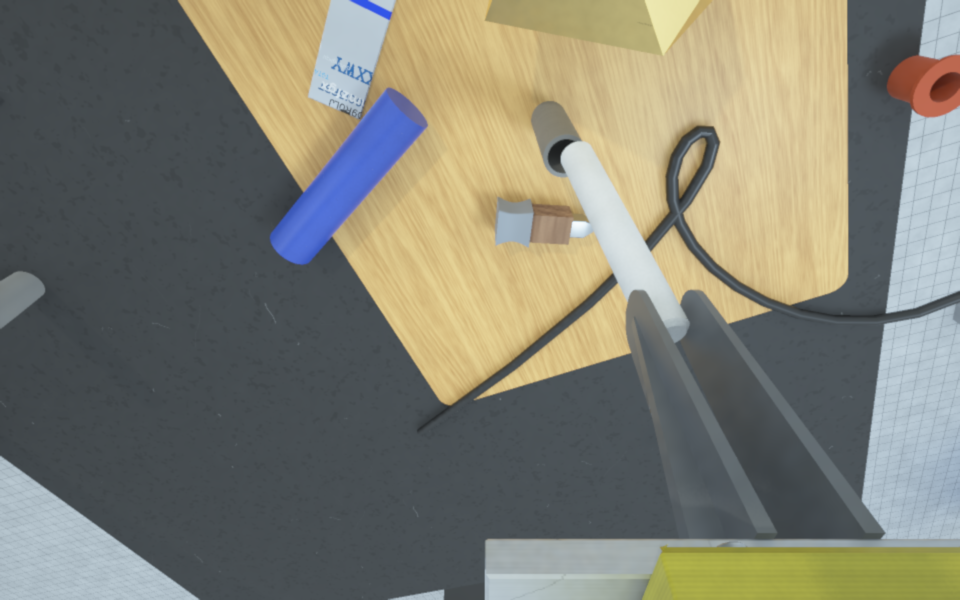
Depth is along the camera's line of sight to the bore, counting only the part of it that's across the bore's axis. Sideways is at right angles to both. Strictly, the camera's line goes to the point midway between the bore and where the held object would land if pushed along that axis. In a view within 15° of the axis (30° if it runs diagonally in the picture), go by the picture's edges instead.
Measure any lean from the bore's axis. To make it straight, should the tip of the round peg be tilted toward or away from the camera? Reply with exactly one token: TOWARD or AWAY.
AWAY

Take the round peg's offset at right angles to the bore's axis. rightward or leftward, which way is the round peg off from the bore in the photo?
rightward

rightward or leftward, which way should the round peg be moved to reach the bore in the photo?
leftward

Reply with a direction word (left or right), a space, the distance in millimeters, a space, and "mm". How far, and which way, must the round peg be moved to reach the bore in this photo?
left 4.1 mm
